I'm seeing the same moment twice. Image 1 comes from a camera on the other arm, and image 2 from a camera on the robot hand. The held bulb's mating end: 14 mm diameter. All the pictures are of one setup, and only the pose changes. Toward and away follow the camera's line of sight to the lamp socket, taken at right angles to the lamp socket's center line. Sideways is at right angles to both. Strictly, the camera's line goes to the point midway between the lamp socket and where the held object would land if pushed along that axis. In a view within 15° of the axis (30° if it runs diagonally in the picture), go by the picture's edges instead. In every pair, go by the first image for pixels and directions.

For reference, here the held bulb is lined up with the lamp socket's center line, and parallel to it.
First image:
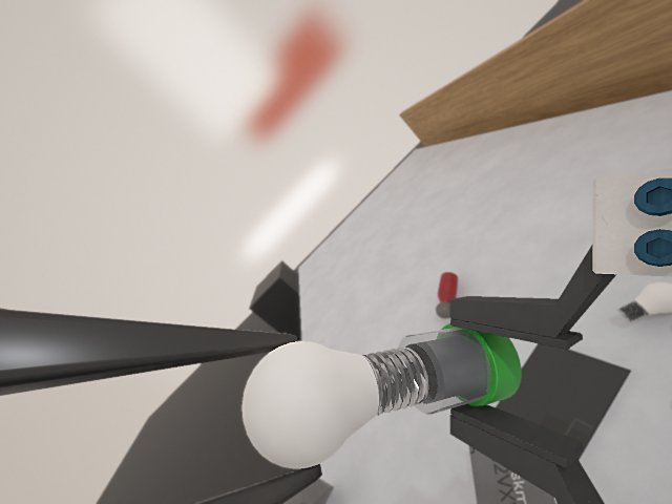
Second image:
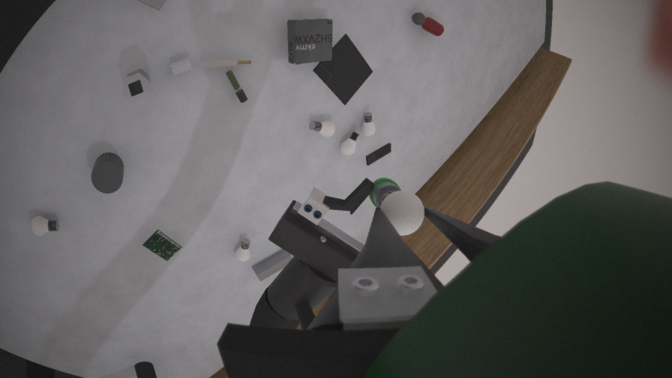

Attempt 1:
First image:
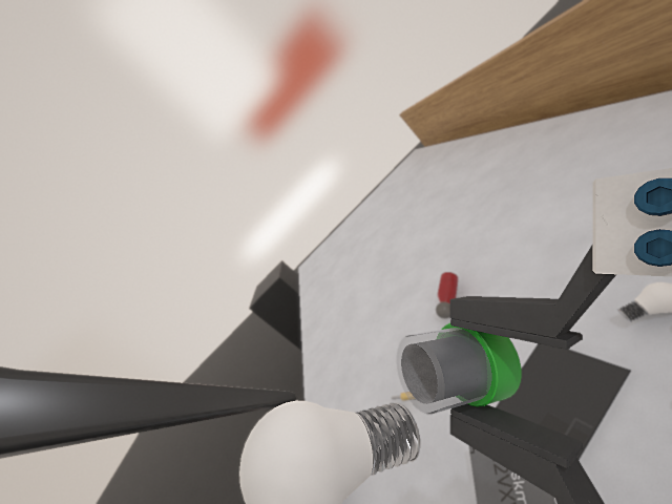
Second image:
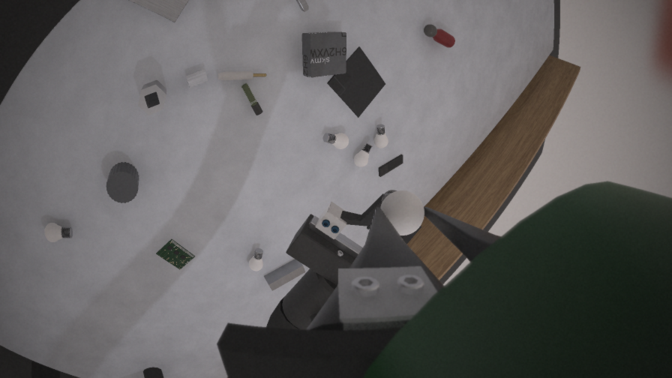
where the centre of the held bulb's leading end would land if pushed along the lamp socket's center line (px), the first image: [412, 427]
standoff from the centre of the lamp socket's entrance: 2.5 mm

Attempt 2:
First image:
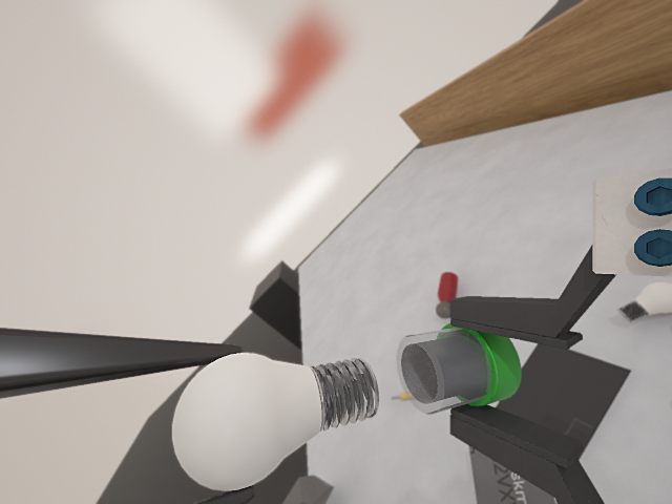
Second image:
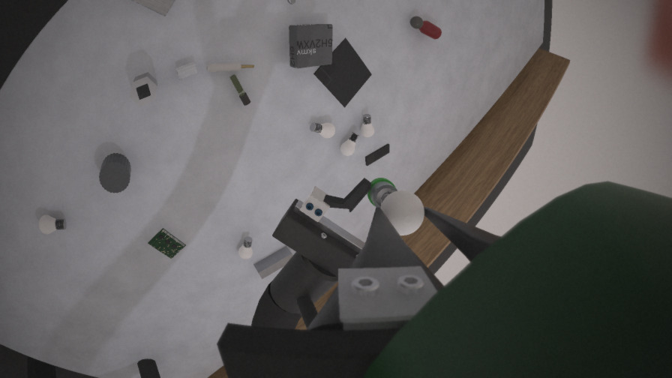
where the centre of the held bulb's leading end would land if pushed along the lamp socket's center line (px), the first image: [414, 375]
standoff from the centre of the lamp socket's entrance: 14.4 mm

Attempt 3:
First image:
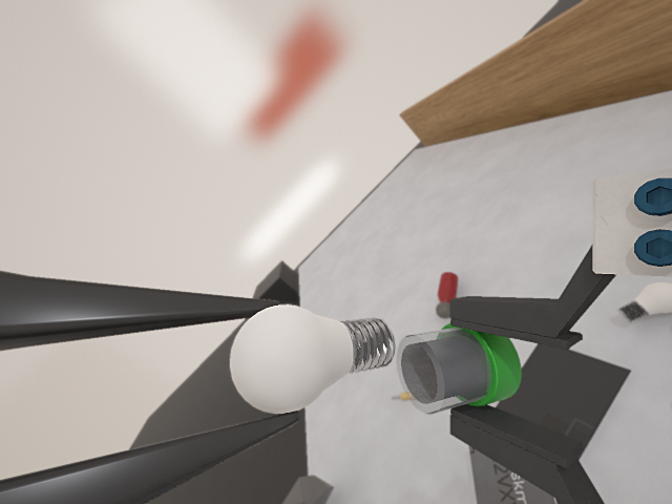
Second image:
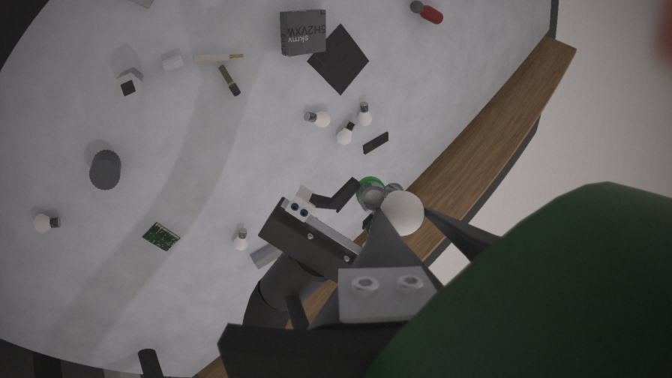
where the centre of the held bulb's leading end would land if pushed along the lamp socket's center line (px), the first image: [391, 339]
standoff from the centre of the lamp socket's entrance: 3.7 mm
